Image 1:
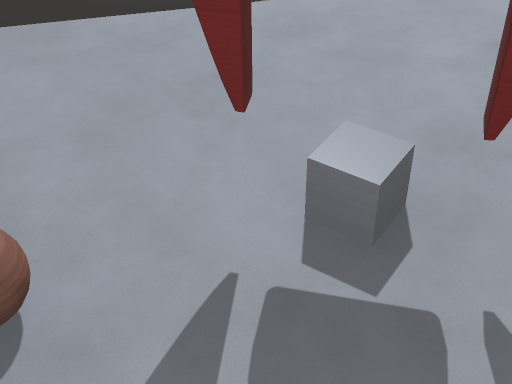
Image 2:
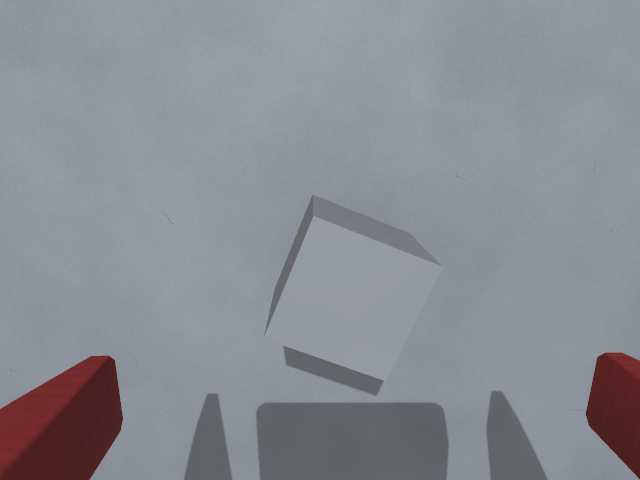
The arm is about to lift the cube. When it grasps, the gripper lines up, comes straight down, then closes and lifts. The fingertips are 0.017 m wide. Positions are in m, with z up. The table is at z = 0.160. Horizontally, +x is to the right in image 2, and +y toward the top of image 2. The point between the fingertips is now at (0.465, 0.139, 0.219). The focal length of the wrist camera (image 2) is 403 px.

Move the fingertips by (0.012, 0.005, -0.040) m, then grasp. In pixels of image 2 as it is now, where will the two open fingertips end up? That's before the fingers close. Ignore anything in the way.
(218, 290) and (542, 289)

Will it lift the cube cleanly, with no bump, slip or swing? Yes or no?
Yes

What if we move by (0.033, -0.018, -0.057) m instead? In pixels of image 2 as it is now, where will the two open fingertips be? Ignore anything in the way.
(294, 332) and (565, 331)

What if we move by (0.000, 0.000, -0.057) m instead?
(195, 285) and (480, 284)
